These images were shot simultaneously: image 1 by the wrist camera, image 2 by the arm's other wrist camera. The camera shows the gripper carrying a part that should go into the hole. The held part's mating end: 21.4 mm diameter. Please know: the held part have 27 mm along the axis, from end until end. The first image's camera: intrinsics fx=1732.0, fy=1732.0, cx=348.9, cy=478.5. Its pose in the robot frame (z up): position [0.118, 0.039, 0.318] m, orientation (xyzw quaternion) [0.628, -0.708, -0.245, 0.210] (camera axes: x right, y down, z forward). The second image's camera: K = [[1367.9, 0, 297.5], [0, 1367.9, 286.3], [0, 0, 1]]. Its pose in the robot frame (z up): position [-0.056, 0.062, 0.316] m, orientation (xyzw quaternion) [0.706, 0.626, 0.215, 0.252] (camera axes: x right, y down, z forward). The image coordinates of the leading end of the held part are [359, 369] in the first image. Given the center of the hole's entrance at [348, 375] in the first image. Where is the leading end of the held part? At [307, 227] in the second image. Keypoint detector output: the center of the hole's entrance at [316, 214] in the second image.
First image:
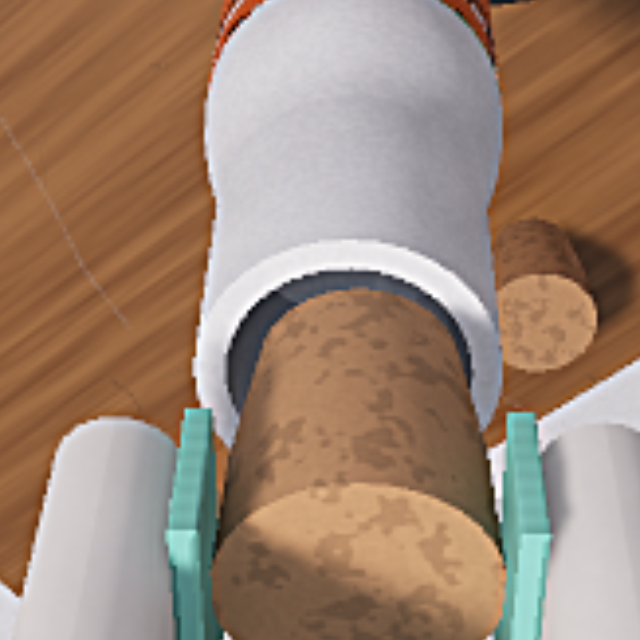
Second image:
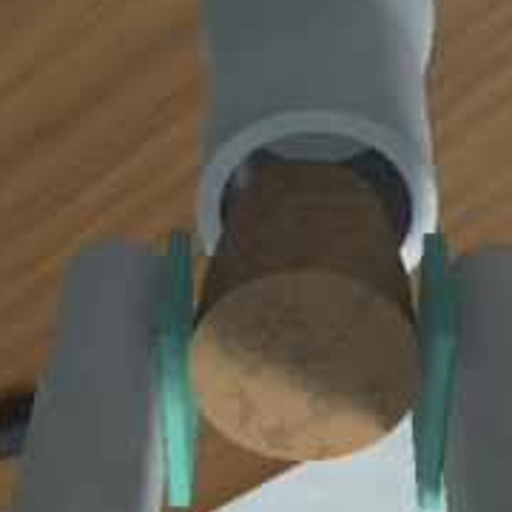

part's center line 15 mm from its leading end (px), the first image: [358, 488]
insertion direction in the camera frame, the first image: [0.01, -0.61, 0.79]
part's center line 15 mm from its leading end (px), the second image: [306, 302]
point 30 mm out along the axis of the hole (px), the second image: [315, 399]
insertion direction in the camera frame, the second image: [0.01, -0.63, 0.78]
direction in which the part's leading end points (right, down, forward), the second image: [0.02, -0.55, 0.83]
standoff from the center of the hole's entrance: 0.0010 m
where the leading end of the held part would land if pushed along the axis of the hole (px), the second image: [307, 222]
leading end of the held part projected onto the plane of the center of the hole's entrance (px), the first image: [359, 363]

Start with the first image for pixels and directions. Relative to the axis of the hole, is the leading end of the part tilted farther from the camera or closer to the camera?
closer

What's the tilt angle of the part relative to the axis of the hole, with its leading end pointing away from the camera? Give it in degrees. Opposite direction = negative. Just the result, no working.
-5.3

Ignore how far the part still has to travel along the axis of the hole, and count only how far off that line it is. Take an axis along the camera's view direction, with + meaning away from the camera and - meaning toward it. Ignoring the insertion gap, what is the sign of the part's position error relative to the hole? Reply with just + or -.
-

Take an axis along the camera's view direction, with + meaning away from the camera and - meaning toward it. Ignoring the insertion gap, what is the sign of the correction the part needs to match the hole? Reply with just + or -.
+

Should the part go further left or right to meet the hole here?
left

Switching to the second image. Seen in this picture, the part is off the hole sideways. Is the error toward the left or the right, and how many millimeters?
Toward the left, 0.9 mm
